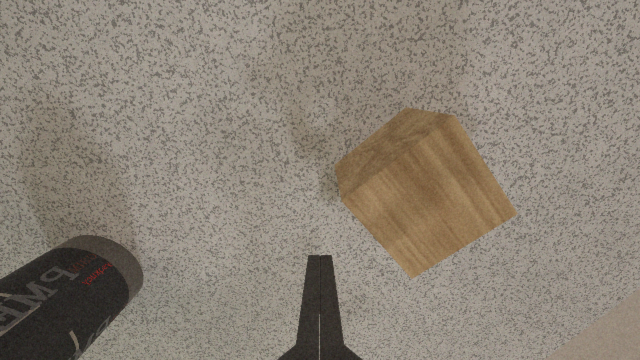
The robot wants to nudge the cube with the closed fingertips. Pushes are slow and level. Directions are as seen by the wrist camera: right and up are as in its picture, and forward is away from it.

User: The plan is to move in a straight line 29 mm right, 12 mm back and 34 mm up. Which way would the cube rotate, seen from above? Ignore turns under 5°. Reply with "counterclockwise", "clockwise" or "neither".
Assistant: clockwise

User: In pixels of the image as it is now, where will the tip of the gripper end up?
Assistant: [379, 202]

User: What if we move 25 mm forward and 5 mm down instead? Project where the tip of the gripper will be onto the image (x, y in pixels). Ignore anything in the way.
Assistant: [320, 258]

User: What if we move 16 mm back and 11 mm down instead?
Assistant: [320, 300]

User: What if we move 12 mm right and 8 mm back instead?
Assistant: [343, 269]
